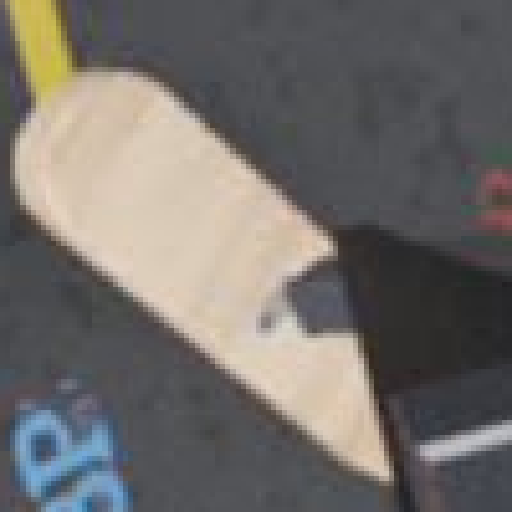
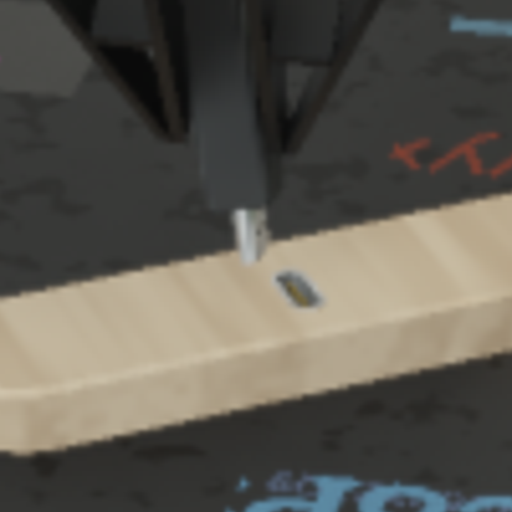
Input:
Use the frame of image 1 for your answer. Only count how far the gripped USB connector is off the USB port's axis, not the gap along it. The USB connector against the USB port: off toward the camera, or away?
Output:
toward the camera

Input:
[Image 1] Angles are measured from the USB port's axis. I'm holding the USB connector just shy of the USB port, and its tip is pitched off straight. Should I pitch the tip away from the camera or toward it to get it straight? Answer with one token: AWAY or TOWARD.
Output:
AWAY

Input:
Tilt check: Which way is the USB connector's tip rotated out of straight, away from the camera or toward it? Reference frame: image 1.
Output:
The tip is rotated 3.4° toward the camera.

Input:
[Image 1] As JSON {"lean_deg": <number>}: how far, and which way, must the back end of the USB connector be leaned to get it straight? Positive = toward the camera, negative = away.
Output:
{"lean_deg": 3.4}

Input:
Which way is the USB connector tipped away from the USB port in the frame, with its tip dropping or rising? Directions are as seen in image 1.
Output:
dropping

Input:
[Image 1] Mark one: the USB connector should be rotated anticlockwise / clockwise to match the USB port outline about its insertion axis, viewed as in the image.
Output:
anticlockwise

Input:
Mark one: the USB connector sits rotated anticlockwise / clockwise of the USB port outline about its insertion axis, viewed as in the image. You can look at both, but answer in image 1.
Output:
clockwise

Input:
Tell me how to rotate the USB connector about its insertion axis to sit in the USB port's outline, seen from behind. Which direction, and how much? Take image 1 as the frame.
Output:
Counterclockwise, 30.8 degrees
